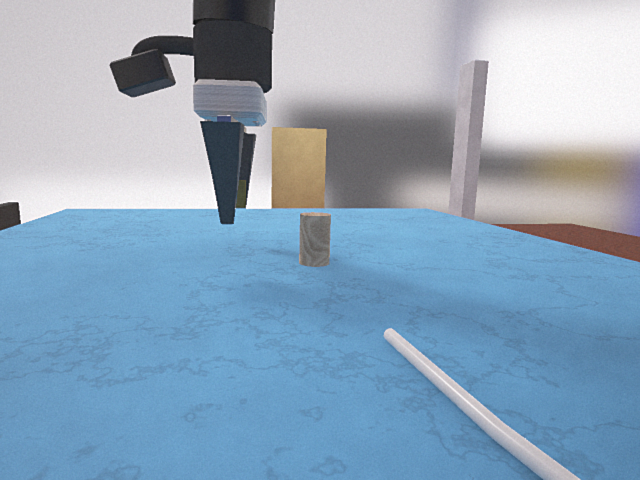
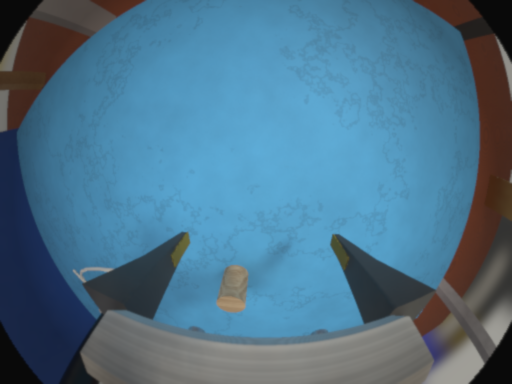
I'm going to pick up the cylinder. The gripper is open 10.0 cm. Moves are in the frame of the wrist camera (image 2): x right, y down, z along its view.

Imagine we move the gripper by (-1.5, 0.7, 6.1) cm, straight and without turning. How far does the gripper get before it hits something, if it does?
About 4.3 cm

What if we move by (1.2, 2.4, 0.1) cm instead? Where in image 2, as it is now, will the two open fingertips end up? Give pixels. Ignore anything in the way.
(208, 268) and (342, 267)

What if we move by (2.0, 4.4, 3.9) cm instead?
(227, 272) and (329, 270)

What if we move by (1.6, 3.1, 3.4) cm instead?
(221, 261) and (329, 260)
